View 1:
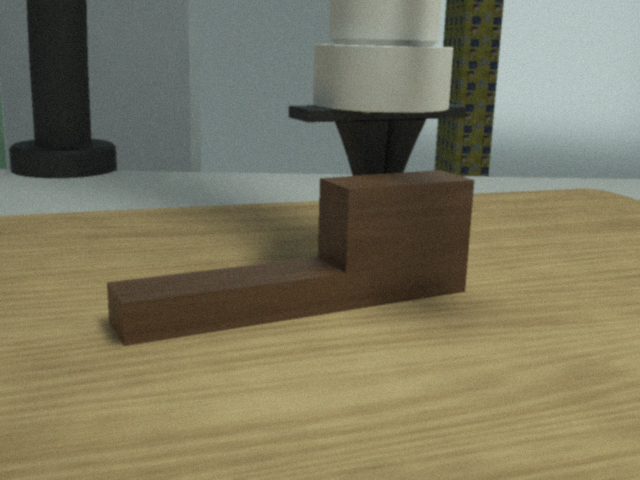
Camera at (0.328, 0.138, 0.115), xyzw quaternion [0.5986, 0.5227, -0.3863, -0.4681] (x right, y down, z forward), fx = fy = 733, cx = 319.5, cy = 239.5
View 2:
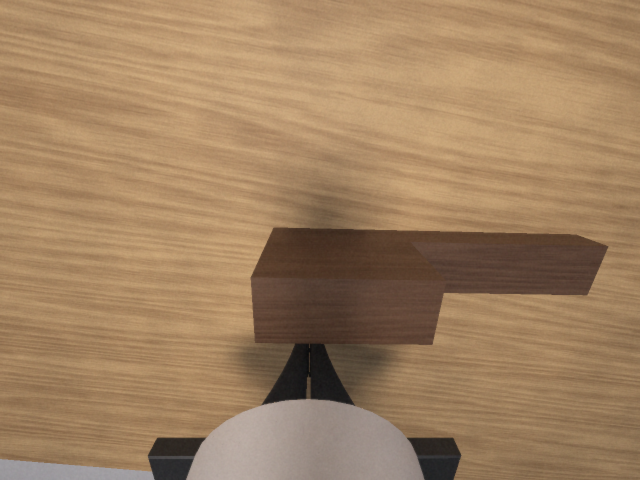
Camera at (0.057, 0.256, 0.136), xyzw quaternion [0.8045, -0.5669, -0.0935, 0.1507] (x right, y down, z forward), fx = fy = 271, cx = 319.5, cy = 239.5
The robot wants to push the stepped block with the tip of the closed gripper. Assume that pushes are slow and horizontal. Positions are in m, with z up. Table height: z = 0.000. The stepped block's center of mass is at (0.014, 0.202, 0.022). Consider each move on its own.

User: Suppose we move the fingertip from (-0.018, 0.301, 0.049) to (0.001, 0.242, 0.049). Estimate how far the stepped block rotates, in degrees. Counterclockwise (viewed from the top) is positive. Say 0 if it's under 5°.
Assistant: 0

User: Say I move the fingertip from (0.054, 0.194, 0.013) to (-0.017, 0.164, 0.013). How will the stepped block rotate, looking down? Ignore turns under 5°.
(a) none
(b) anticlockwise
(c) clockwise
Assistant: c

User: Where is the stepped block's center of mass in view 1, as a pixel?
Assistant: (346, 254)

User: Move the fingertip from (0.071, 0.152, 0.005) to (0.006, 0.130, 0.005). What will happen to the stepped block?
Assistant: It slides, and turns clockwise by about 30° (seen from above).

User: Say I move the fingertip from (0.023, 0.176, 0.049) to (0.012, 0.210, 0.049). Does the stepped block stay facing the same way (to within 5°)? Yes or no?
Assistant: Yes

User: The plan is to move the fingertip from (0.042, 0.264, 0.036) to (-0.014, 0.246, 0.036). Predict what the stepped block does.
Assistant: It slides, and turns counterclockwise by about 20° (seen from above).

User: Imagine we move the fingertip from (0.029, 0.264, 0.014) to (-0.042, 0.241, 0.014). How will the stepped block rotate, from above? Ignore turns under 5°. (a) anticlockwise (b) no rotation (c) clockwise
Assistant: a

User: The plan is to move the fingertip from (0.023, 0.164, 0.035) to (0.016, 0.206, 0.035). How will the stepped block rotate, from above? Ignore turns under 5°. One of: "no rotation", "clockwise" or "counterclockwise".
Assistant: no rotation
